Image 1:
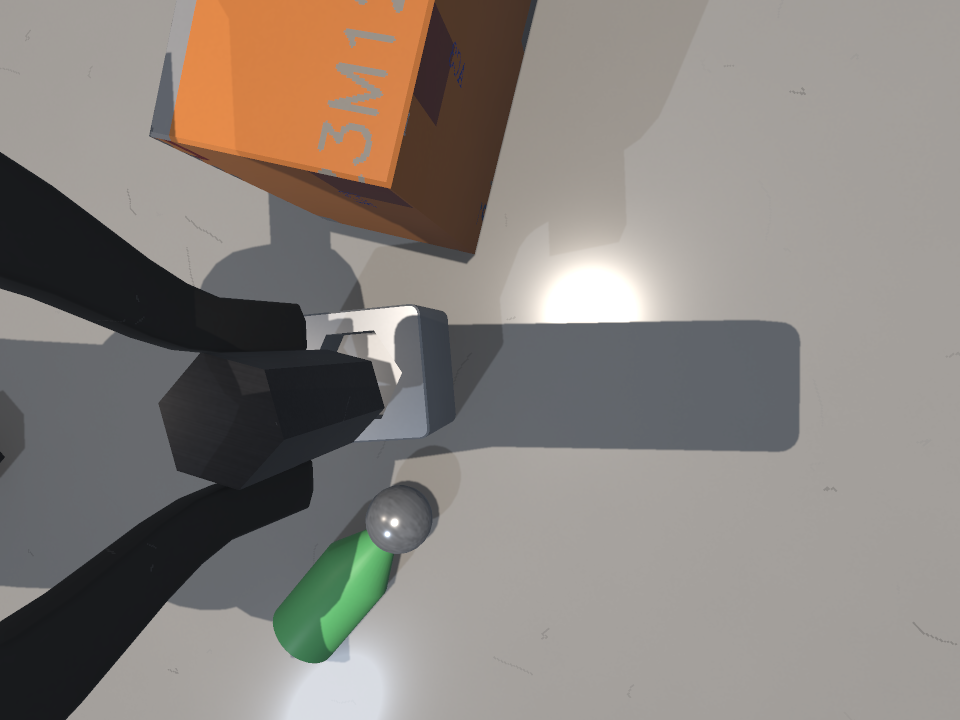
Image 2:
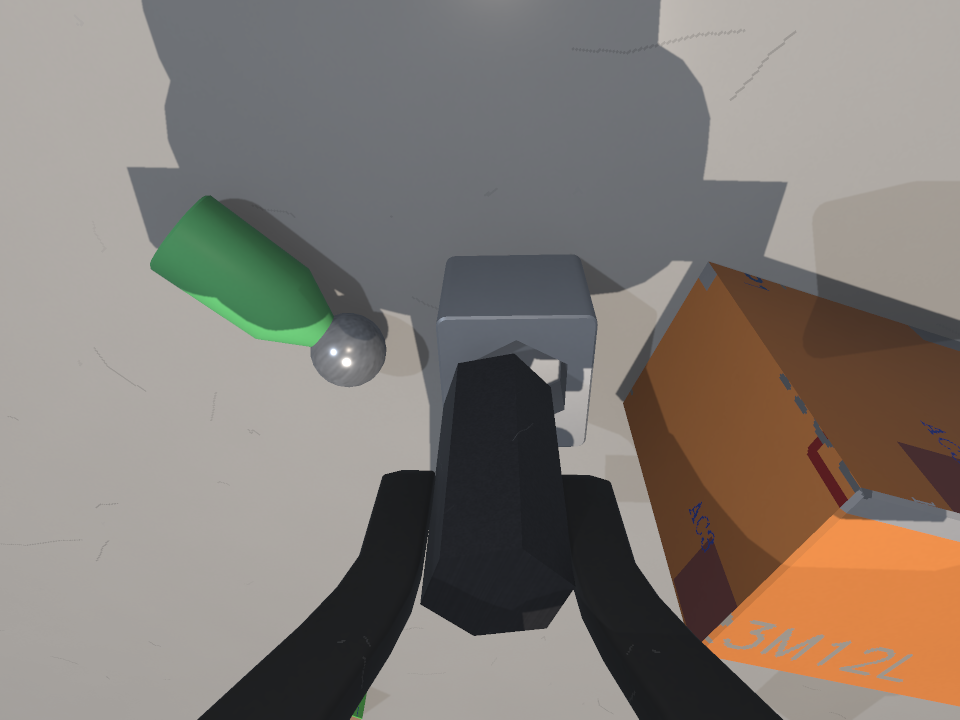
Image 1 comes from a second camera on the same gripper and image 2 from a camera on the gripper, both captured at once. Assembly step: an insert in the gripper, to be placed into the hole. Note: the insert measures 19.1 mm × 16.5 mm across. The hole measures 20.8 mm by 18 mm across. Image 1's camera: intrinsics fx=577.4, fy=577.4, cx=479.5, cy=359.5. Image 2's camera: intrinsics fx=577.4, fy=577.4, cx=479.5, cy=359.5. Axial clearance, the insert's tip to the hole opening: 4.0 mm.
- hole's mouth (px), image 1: [353, 376]
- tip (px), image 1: [340, 395]
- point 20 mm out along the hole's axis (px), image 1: [306, 383]
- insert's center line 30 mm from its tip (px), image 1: [253, 413]
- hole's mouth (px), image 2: [515, 388]
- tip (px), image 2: [496, 396]
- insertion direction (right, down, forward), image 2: [0.02, -0.58, 0.81]
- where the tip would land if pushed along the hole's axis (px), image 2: [496, 382]
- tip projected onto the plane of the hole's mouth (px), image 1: [348, 393]
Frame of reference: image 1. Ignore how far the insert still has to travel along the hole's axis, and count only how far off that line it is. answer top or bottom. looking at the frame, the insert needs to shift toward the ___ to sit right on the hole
top
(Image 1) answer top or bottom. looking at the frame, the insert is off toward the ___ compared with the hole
bottom
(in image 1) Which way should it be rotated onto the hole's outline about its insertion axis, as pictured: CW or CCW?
CCW
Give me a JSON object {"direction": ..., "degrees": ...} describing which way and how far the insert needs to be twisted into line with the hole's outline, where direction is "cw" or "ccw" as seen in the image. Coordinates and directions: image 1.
{"direction": "ccw", "degrees": 18}
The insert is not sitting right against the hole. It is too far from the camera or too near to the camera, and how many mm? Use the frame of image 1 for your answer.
Too far from the camera, by 2 mm.
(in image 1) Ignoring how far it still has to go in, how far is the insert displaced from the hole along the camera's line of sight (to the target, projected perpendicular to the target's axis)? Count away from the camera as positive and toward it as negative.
+2 mm
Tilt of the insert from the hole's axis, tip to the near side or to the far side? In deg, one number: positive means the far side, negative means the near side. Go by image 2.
0
